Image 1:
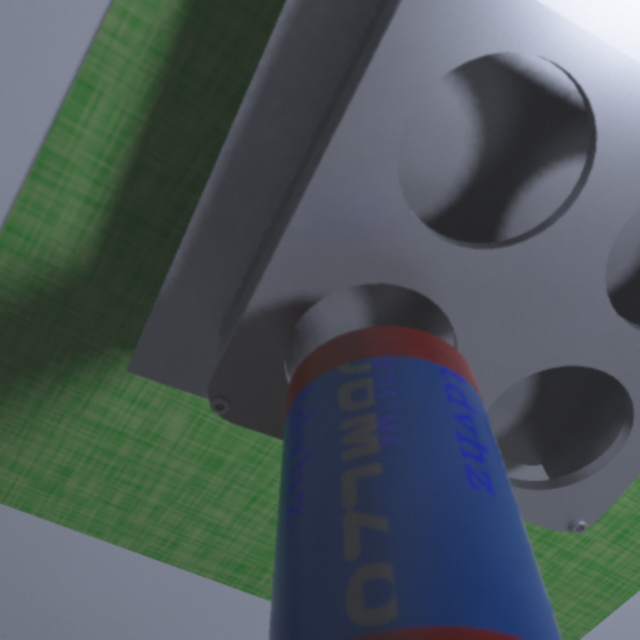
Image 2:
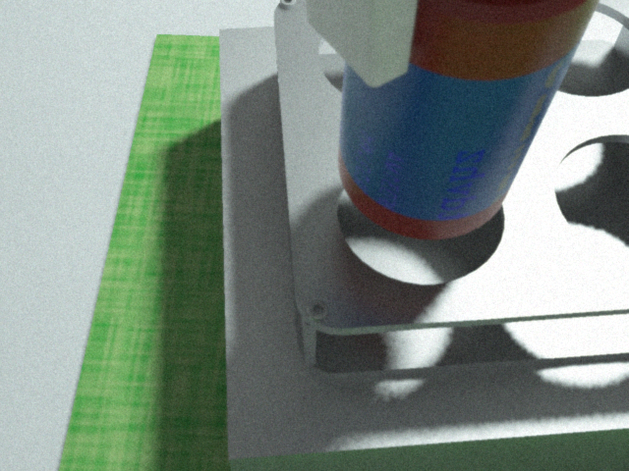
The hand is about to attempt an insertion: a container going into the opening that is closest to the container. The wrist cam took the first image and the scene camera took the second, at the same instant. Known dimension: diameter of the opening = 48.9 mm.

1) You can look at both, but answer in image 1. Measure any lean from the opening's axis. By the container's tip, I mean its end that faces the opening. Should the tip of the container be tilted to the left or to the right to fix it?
The tip should be tilted to the left.
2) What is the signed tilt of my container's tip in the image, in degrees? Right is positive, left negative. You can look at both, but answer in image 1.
4°
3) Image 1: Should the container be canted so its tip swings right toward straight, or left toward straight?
Left
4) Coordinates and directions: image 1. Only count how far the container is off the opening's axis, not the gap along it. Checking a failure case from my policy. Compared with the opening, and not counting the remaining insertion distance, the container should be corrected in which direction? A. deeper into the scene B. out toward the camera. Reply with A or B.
A
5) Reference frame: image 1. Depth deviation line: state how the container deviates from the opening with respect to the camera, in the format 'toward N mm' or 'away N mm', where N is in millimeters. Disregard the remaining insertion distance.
toward 2.4 mm
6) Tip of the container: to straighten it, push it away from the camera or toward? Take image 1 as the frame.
Away
